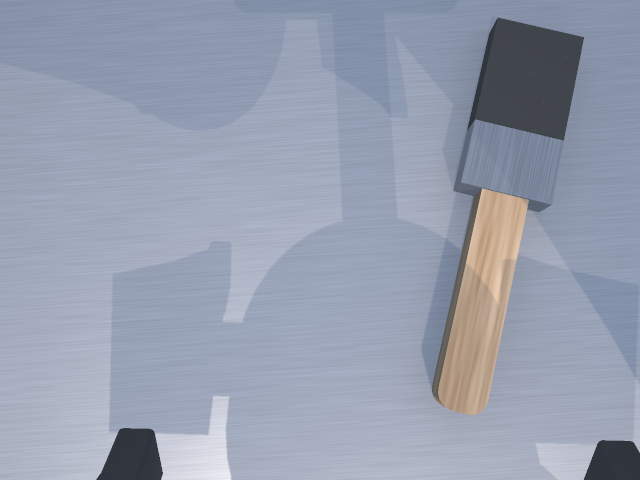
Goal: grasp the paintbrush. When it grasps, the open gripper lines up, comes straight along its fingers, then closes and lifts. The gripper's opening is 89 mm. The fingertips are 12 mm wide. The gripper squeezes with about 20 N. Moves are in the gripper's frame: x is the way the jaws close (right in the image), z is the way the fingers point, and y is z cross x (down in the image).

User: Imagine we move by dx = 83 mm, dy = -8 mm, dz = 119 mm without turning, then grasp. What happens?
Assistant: It's held firmly, and lifts cleanly.
